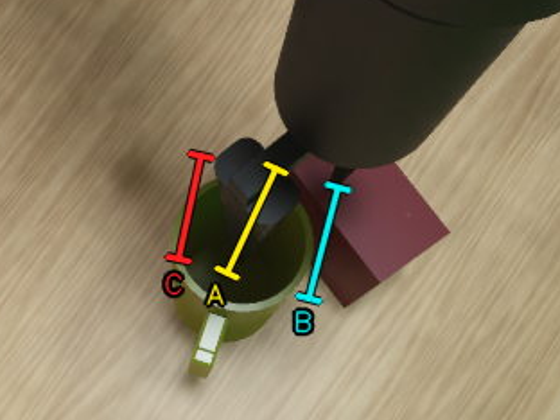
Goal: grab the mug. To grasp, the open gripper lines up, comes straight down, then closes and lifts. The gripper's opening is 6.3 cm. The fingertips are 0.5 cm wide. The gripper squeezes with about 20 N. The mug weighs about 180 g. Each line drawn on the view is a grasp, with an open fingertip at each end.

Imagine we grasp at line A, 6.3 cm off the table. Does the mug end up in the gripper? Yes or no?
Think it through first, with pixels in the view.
Open fingertips: (227, 272) and (275, 168)
Way in: clear.
The fingers overlap it by 2.0 cm from their tips.
Width at the pads: 0.3 cm
Once gripped, the pads press on it head-on.
Weight: about 180 g
Center of mass: (227, 283), 3.9 cm horizontally from the middle of where it's gripped
The pads can hold that.
Answer: Yes
